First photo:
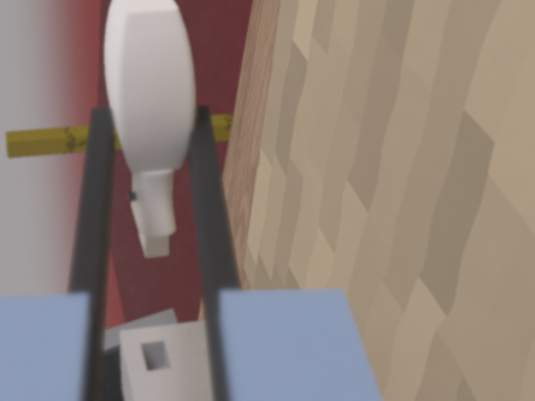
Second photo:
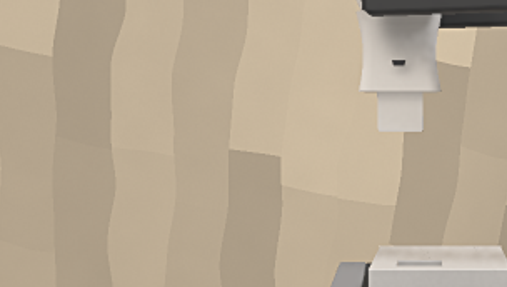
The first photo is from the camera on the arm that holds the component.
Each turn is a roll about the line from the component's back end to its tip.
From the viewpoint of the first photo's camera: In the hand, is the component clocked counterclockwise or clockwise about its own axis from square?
counterclockwise
